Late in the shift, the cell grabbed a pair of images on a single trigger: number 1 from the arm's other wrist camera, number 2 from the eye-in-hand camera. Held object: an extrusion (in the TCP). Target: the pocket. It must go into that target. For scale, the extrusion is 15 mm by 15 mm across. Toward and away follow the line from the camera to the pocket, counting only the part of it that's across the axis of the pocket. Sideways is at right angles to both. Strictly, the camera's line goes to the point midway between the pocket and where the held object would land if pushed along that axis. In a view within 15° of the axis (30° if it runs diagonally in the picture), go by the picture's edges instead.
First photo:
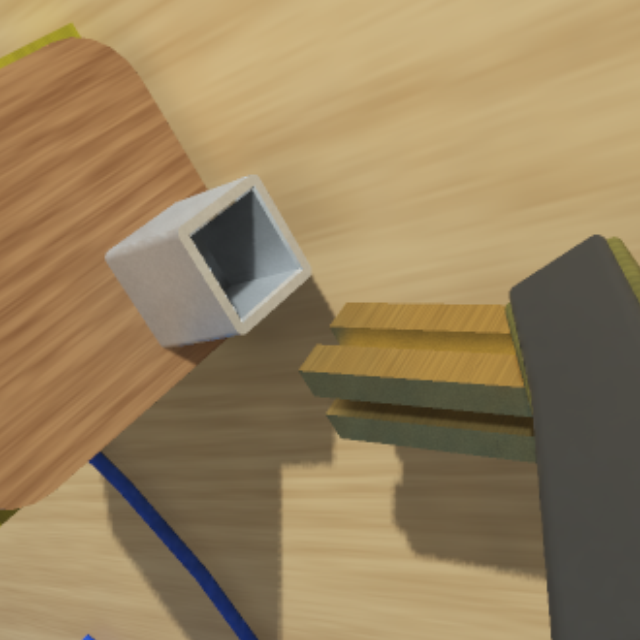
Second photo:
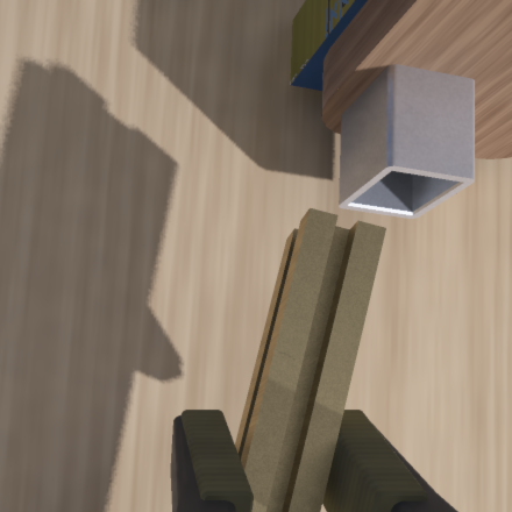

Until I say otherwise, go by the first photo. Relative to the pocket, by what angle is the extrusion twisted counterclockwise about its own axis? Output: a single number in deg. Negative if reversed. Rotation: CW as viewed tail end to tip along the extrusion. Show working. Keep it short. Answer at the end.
Across its tip, its midline runs from (319, 405) to (365, 337)
Matched to the pocket, that would run from (316, 399) to (368, 343)
So it's rolled about 10° counterclockwise
Answer: 10
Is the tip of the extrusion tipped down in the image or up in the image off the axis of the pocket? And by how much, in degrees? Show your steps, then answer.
Tip at (343, 370)
30 mm back along its center line: (512, 382)
If it were straight, that would be at (494, 350)
The difference has a component of 36.8 px down in the image
At about 7.35 px/mm, that's 36.8 / 7.35 = 5.0 mm
Its tail end leans asin(5.0 / 30) = 10° that way, so its tip points up in the image
Answer: up, 10°
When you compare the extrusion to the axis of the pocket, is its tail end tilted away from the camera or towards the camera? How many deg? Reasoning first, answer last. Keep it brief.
Tip at (343, 370)
30 mm back along its center line: (512, 382)
If it were straight, that would be at (494, 350)
The difference has a component of 15.4 px away from the camera
At about 4.63 px/mm, that's 15.4 / 4.63 = 3.3 mm
Its tail end leans asin(3.3 / 30) = 6° that way, so its tip points towards the camera
Answer: away, 6°
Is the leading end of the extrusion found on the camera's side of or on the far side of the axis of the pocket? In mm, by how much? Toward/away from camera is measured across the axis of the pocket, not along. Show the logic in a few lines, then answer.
The first photo: tip at (343, 370), pocket at (248, 252)
The second photo: tip at (333, 233), pocket at (403, 194)
Let g be the gap along the axis, d the offset away from the first photo's camera, and s the offset downward in the first photo
s ≈ 21.4 mm
In the first photo it looks 9.0 mm out along the axis: 0.63 g + 0.77 d - 0.08 s = 9.0
In the second photo it looks 6.0 mm out along the axis: 0.9 g + 0.22 d - 0.37 s = 6.0
Solving: g = 15.1 mm, d = 1.6 mm
Answer: far side, 1.6 mm
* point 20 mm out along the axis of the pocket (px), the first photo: (329, 229)
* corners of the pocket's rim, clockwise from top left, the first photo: (191, 235), (254, 188), (300, 268), (242, 318)
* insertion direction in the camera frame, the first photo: [-0.69, 0.12, 0.72]
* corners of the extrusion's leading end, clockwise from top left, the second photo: (309, 207), (386, 227), (355, 257), (286, 238)
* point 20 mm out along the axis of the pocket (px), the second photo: (401, 281)
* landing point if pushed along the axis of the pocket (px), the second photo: (335, 164)
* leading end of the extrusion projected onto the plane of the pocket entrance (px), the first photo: (283, 378)
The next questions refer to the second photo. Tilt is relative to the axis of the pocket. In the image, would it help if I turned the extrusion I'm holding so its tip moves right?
No
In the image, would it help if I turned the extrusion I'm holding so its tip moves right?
No
